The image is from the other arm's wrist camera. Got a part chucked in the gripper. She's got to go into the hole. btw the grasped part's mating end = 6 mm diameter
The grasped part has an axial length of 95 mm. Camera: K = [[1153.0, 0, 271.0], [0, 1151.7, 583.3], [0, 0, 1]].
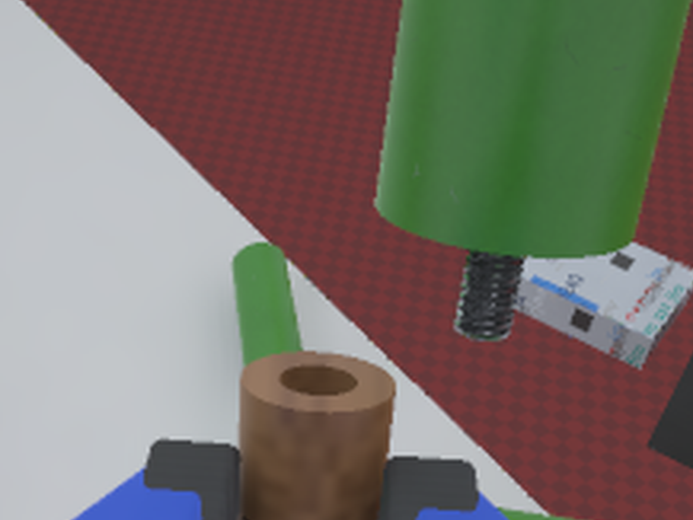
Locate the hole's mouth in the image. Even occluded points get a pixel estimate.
(318, 380)

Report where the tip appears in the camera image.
(481, 331)

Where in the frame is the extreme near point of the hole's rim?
(314, 395)

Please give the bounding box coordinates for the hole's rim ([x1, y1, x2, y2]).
[278, 365, 357, 395]

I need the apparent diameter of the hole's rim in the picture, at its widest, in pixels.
79 px

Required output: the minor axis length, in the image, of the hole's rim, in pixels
30 px

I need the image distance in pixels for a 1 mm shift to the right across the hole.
10.7

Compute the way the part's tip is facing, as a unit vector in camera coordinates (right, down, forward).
[-0.08, 0.83, 0.55]

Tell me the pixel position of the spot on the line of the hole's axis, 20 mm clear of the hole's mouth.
(334, 156)

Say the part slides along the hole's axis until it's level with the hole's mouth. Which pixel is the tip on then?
(481, 334)

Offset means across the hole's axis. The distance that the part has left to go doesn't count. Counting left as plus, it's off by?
-15.4 mm

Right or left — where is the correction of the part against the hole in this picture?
Left

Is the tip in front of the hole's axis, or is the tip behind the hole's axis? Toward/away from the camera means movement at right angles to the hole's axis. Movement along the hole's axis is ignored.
Behind

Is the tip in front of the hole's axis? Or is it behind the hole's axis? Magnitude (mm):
Behind, 16.7 mm

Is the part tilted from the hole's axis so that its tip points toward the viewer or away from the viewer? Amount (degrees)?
Away, 1°
